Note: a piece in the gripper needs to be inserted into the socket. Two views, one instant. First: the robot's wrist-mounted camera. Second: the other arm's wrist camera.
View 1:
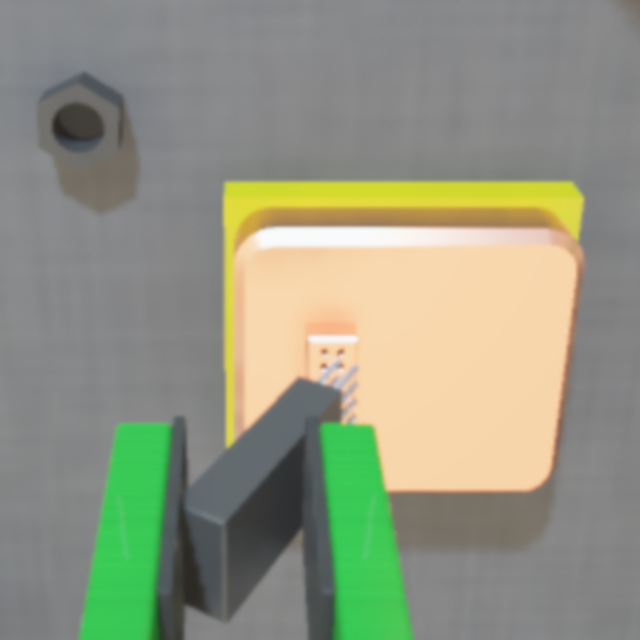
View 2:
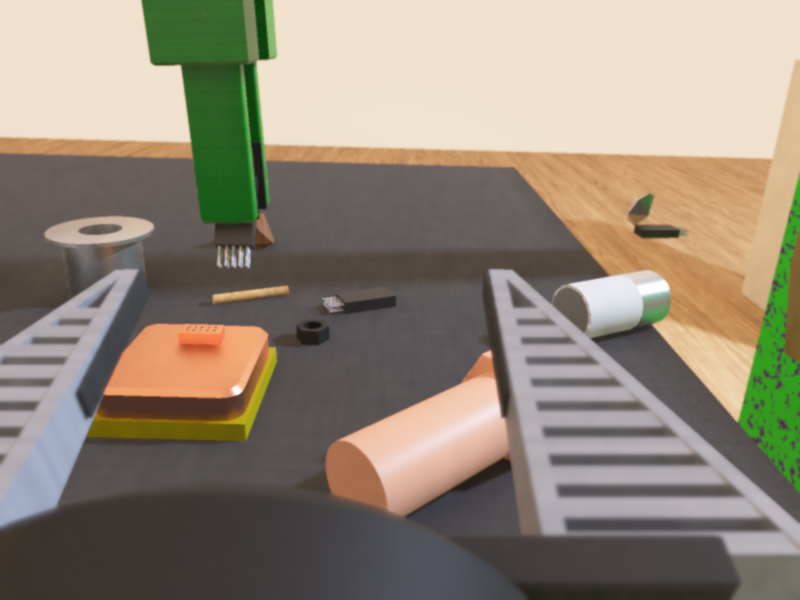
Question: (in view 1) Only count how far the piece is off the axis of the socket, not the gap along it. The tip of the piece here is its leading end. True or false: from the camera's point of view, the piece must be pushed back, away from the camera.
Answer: True
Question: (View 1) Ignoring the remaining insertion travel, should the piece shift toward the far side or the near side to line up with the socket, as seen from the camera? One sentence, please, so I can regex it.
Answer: It should shift toward the far side.
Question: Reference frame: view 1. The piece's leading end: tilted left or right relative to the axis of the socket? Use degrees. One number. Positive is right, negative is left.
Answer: 31
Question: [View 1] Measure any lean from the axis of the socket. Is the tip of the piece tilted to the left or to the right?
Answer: The tip is tilted to the right.
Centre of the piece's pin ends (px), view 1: (346, 397)
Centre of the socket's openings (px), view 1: (331, 380)
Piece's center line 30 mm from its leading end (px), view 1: (224, 537)
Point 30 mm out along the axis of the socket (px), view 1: (349, 508)
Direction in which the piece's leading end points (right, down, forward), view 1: [0.51, -0.33, 0.79]
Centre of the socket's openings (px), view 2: (201, 328)
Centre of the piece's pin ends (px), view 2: (233, 266)
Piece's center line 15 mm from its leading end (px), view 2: (235, 227)
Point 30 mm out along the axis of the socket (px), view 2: (194, 252)
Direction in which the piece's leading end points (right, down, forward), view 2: [-0.02, 0.99, -0.16]
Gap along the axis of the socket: 24.9 mm
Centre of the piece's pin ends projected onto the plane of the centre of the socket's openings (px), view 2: (237, 328)
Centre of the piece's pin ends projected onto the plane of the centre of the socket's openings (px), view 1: (331, 304)
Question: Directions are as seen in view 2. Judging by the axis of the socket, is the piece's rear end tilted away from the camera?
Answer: Yes
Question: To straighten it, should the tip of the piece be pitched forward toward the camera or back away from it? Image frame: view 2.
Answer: The tip should be pitched back away from the camera.
